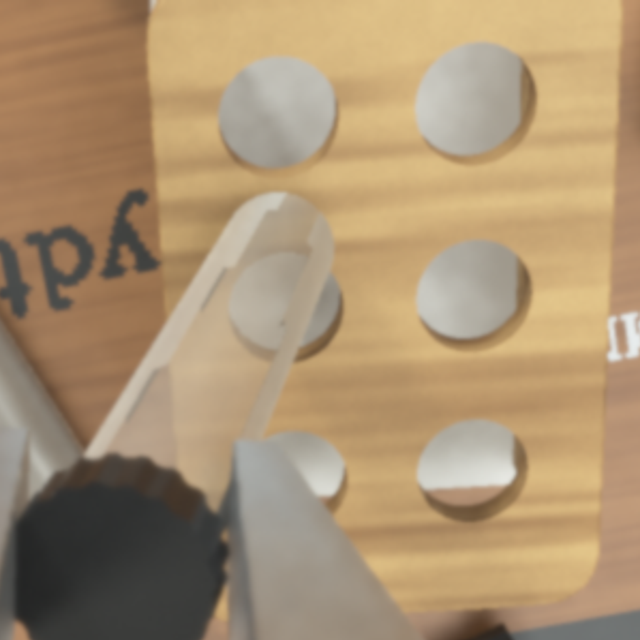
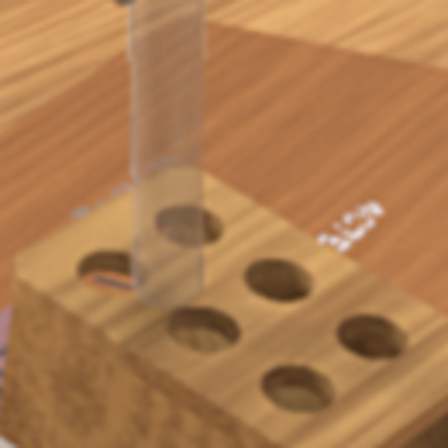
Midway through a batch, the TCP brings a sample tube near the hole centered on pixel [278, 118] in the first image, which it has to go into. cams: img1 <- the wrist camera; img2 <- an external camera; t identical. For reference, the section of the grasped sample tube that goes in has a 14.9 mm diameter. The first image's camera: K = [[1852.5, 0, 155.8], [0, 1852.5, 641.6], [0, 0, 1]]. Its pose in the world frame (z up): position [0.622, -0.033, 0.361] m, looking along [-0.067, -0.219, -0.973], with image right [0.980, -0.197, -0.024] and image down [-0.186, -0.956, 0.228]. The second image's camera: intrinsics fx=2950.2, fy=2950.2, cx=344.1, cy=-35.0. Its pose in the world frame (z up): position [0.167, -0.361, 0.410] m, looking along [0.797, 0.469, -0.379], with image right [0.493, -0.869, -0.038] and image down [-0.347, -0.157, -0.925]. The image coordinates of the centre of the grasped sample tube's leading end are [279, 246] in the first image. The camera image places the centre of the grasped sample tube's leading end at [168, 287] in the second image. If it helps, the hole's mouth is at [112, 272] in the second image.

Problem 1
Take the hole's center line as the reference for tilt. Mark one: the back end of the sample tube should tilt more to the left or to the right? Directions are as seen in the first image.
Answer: right
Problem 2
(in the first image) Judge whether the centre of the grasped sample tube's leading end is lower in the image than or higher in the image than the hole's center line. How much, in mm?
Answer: Lower, 15.8 mm
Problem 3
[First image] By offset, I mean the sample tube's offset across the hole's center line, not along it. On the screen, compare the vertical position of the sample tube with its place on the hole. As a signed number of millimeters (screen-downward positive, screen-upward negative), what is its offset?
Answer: +15.8 mm
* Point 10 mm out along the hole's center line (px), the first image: [282, 134]
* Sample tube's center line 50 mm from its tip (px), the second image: [167, 115]
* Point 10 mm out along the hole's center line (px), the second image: [118, 235]
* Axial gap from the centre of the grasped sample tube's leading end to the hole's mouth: 5.4 mm
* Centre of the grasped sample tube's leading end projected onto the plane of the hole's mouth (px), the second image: [164, 307]
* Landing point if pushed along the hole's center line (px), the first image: [277, 235]
